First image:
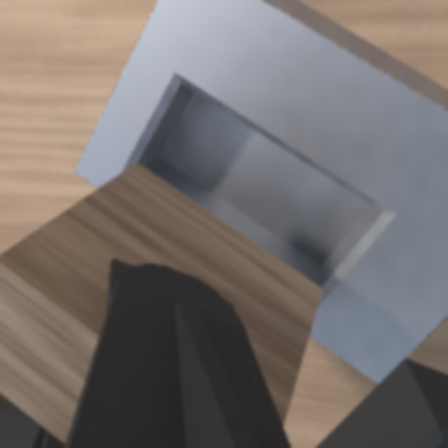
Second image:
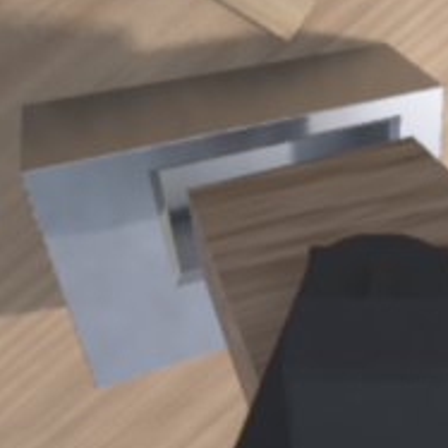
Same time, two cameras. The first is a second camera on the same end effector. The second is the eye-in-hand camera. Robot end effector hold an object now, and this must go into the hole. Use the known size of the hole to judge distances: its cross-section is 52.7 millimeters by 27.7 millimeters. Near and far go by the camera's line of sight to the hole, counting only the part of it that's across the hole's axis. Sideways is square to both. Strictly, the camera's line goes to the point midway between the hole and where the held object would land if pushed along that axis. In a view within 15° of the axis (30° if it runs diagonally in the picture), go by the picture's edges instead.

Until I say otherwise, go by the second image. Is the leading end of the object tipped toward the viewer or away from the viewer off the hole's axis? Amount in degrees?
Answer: 0°

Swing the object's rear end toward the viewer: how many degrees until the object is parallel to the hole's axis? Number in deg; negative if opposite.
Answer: 0

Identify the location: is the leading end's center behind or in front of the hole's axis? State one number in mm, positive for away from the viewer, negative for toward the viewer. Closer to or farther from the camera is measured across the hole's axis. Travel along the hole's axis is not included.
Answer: -9.6

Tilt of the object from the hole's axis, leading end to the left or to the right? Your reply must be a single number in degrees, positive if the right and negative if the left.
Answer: 0

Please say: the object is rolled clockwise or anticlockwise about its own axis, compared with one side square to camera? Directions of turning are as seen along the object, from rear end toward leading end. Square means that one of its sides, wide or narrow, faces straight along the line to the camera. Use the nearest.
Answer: Clockwise
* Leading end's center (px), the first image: (203, 259)
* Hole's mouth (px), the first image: (244, 196)
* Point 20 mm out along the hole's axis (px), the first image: (220, 227)
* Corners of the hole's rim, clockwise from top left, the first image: (178, 84), (382, 216), (308, 305), (126, 179)
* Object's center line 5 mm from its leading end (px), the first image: (196, 269)
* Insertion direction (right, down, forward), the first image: [0.38, -0.31, 0.87]
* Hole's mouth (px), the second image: (289, 200)
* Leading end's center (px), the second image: (309, 203)
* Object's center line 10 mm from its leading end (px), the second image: (327, 231)
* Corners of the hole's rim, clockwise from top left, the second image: (160, 176), (393, 123), (391, 219), (182, 279)
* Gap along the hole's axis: 16.9 mm
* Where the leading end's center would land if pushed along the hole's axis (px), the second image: (283, 163)
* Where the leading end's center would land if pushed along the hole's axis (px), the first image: (224, 230)
